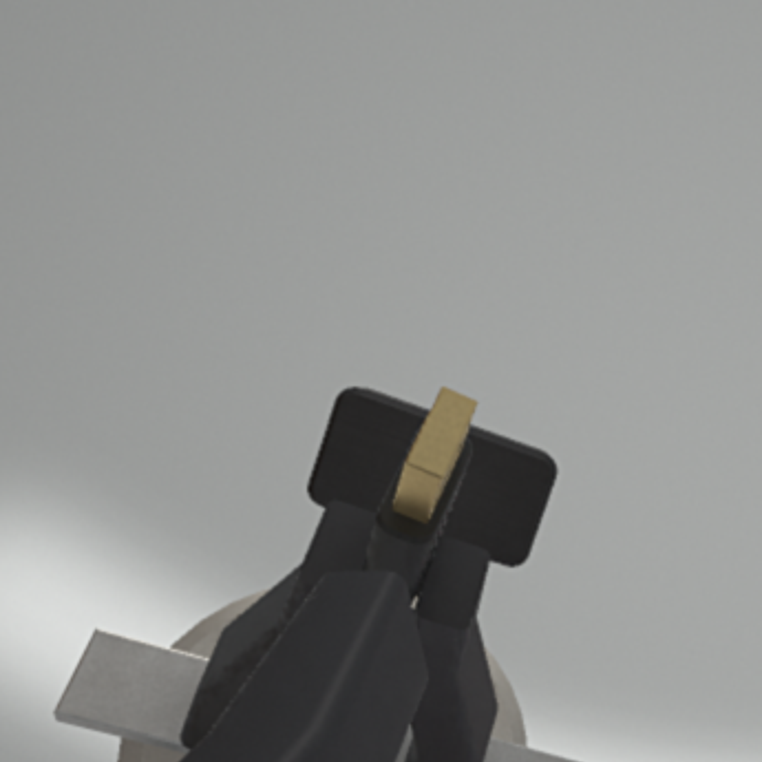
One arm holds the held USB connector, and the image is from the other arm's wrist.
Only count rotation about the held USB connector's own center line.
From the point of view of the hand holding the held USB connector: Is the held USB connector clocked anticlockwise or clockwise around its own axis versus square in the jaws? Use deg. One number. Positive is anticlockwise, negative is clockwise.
4
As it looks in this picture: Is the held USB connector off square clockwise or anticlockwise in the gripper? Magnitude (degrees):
4 degrees clockwise
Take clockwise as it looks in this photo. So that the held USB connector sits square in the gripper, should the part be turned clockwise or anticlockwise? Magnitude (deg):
4 degrees anticlockwise
